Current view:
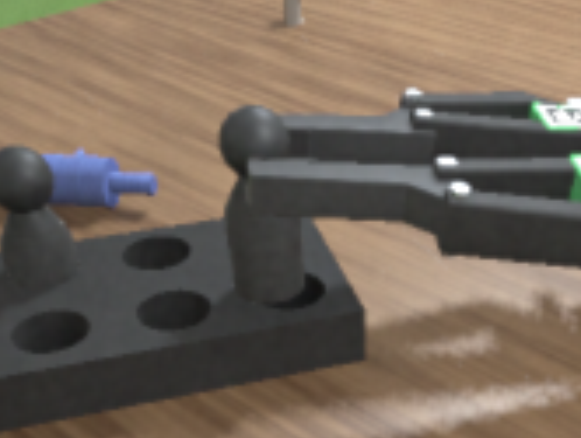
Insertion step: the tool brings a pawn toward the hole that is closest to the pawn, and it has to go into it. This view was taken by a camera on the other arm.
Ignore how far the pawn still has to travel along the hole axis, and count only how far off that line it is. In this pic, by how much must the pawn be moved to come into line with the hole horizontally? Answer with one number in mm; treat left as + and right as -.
-5.6 mm
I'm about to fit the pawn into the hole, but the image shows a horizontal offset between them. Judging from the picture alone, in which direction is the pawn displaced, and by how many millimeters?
Left, 5.6 mm.
